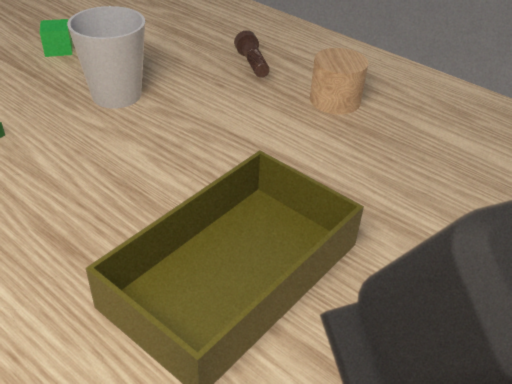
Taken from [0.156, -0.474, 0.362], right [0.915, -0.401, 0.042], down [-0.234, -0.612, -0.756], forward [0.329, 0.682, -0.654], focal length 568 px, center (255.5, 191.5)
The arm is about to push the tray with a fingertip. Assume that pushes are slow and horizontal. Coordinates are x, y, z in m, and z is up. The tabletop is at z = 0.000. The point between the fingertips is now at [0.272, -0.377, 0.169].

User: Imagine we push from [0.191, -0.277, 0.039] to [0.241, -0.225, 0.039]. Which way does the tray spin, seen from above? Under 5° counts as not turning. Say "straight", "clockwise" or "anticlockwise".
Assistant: straight
